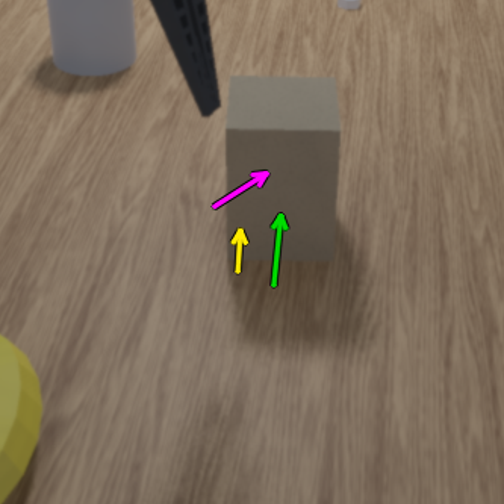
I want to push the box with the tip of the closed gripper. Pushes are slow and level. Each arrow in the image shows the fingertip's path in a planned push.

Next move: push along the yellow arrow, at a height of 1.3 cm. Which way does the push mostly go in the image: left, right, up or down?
up

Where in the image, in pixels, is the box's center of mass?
(281, 167)

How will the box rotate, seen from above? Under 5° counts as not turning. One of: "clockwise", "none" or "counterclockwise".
clockwise
